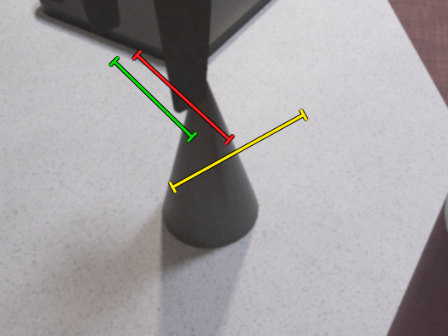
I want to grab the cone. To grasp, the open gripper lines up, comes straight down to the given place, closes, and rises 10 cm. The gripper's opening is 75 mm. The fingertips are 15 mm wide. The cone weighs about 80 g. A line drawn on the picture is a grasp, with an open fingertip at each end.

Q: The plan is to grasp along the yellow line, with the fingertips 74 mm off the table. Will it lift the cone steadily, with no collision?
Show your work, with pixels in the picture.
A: Open fingertips: (172, 187) and (303, 114)
Way in: clear.
Between the pads: nothing. They close 15 mm to the side of it.
Answer: No.
